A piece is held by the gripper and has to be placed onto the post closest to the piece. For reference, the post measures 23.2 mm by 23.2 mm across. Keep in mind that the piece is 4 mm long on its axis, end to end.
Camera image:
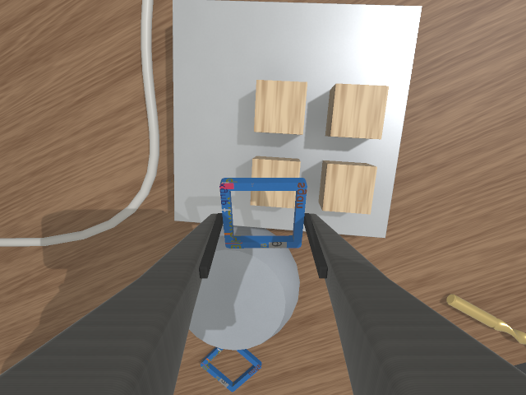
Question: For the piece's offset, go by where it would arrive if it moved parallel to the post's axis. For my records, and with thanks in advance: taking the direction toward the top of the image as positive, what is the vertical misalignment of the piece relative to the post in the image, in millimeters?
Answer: -7.7 mm

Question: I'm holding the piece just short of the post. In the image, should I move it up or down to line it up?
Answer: up

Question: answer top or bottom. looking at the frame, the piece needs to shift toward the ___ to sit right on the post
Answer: top

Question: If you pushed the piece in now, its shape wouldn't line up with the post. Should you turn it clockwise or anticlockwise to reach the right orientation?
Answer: Turn it clockwise.

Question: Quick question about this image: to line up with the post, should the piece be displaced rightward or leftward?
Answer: It should be displaced rightward.

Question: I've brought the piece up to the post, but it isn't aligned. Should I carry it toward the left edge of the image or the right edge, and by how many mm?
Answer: The right edge, 3.7 mm

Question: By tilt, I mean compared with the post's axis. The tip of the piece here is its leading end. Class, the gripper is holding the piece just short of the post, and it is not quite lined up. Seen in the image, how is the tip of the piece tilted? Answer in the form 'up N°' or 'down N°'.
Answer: up 21.0°
